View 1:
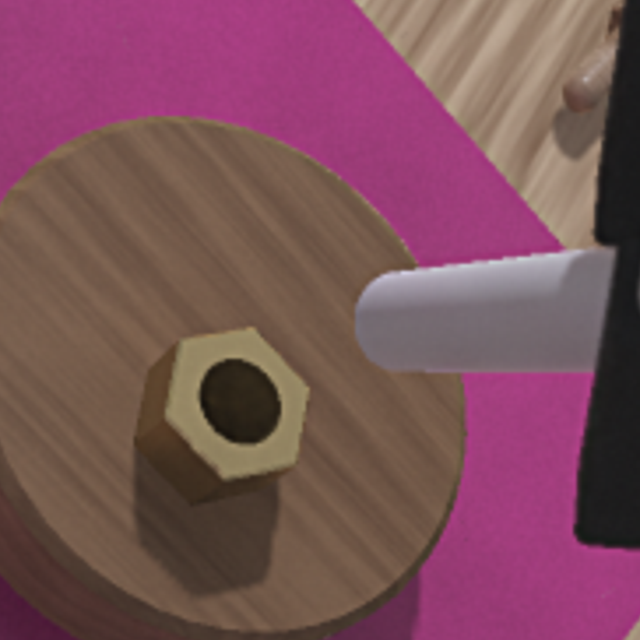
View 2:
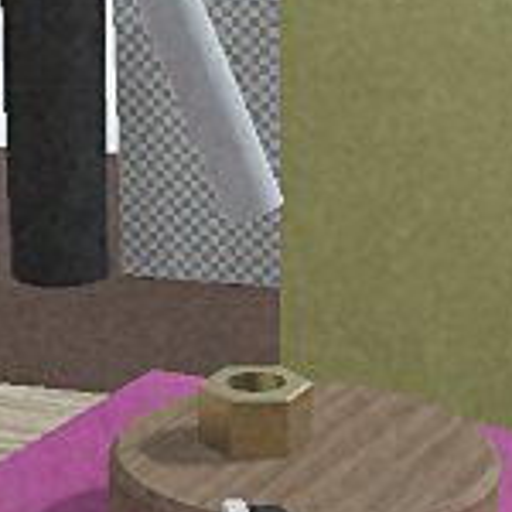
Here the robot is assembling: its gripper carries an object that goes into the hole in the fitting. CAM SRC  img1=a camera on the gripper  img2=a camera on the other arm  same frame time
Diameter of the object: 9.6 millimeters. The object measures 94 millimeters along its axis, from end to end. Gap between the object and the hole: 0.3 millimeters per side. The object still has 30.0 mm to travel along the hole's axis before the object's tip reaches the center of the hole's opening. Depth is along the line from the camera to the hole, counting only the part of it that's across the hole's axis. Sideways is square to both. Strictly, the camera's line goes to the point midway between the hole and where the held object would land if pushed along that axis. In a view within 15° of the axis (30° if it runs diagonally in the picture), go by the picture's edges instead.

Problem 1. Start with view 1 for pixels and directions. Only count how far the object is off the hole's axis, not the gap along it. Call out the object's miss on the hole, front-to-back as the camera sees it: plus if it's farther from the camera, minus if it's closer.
+2 mm

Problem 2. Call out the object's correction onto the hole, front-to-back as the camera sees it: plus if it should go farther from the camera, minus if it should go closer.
-2 mm

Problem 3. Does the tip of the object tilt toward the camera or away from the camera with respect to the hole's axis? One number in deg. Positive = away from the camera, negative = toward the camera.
17

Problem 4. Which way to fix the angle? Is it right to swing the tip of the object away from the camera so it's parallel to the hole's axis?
No

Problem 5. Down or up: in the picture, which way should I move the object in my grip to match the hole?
up

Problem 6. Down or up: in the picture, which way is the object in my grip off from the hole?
down

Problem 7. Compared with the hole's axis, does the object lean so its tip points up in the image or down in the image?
Up

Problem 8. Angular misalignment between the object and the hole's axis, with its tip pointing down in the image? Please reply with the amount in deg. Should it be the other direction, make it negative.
-12
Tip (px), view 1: (399, 322)
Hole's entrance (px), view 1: (240, 401)
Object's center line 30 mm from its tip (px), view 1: (538, 314)
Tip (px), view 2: (254, 210)
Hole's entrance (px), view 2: (255, 381)
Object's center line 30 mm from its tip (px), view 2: (183, 35)
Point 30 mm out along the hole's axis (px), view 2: (255, 204)
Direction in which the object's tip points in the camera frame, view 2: [0.41, 0.87, 0.27]
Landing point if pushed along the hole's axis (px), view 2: (254, 390)
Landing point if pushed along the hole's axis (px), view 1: (273, 418)

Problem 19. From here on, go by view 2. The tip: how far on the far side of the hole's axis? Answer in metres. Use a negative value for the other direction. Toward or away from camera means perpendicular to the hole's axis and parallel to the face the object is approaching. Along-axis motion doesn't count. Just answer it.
-0.004

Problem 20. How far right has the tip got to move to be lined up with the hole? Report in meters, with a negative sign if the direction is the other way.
0.000
